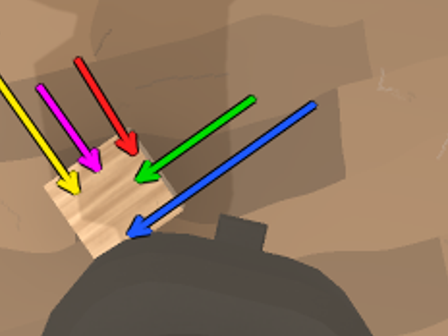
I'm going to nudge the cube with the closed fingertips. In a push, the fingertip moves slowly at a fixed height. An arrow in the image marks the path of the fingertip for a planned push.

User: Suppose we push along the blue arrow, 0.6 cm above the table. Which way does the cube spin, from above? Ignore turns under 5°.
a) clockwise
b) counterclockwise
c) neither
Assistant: a
